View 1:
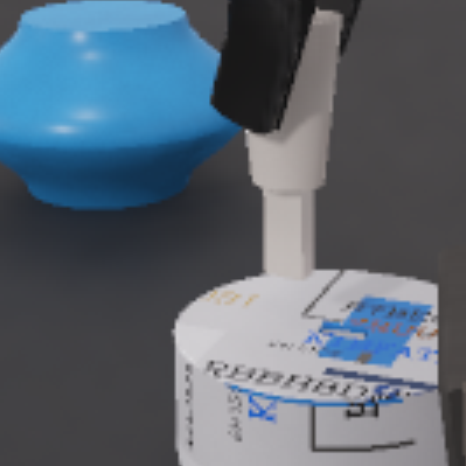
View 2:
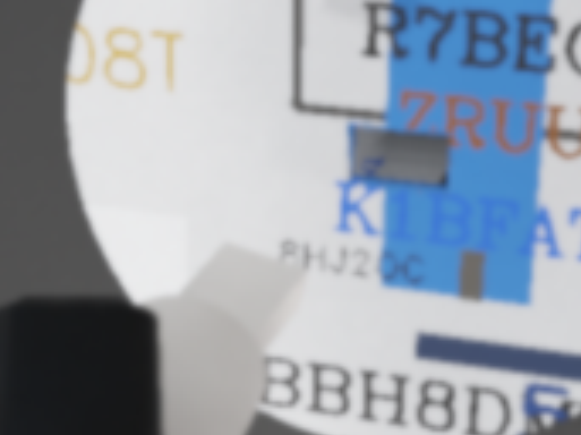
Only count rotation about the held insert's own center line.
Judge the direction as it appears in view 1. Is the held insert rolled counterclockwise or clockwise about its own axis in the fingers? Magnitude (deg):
Clockwise, 0.6 deg
